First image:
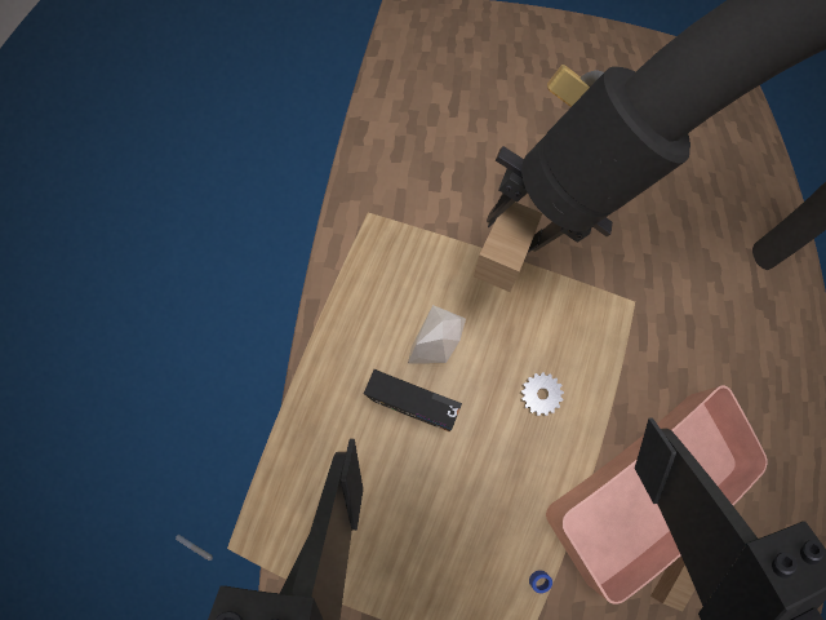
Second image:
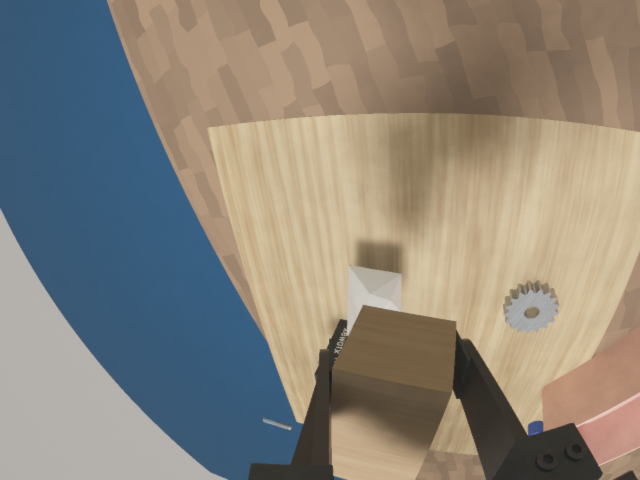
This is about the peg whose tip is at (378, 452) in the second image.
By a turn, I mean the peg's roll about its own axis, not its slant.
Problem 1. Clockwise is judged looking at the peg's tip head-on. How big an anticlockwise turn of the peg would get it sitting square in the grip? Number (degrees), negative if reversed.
-20
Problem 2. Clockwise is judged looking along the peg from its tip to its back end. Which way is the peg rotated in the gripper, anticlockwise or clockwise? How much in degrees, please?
Anticlockwise, 20 degrees
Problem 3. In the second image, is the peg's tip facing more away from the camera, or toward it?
Away
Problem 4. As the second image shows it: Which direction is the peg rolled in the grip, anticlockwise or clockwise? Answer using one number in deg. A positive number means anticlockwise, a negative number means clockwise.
-20
